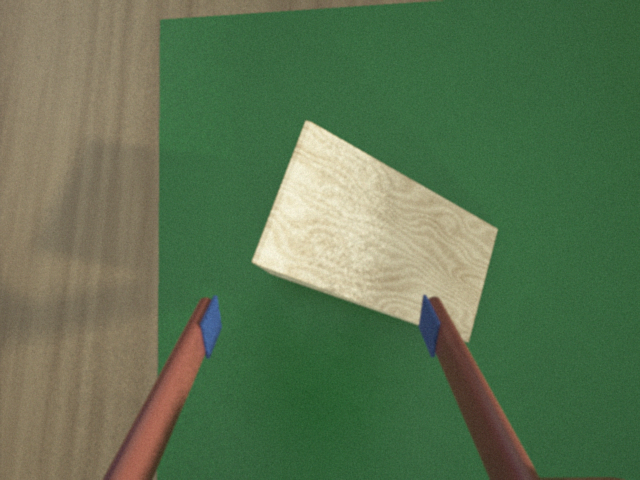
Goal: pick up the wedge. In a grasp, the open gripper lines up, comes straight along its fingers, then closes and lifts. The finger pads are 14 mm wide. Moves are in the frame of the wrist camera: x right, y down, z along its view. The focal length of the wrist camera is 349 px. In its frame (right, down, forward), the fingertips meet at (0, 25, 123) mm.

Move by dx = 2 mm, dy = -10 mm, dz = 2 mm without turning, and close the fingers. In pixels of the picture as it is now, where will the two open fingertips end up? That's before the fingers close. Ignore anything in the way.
(226, 284) and (424, 283)

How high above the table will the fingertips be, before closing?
48 mm

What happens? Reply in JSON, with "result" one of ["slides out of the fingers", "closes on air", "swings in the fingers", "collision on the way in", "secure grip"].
{"result": "closes on air"}

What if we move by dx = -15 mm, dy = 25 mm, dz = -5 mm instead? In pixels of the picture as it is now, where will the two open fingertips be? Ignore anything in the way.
(170, 389) and (379, 388)

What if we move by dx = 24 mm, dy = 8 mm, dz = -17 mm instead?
(281, 349) and (515, 348)

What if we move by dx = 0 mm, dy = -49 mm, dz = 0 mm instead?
(219, 172) and (420, 171)
